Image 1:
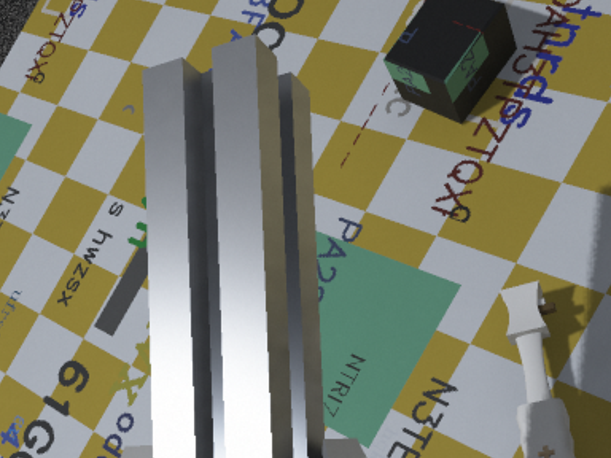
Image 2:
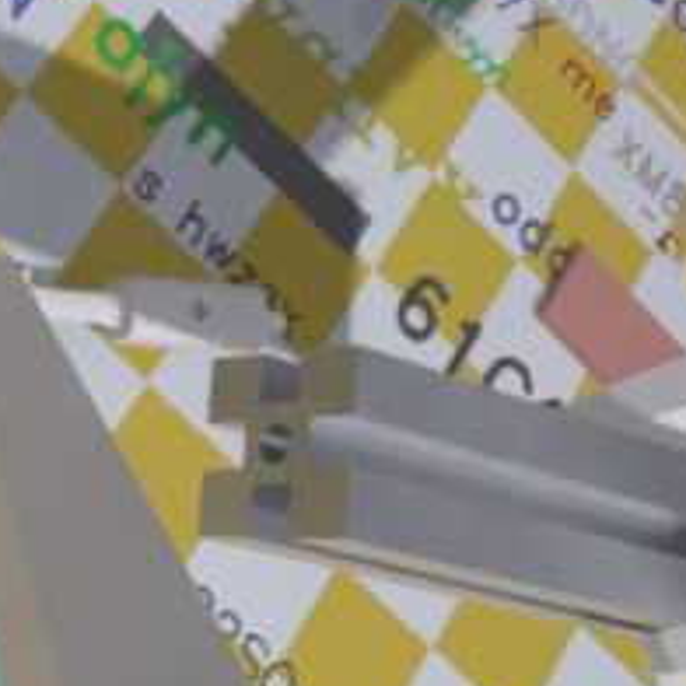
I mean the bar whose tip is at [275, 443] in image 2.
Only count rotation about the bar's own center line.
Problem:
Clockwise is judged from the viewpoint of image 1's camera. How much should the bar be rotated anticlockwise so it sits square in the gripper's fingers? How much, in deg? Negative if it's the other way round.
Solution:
-28

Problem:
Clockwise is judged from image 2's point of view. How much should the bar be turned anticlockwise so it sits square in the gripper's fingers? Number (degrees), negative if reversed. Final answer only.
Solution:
28
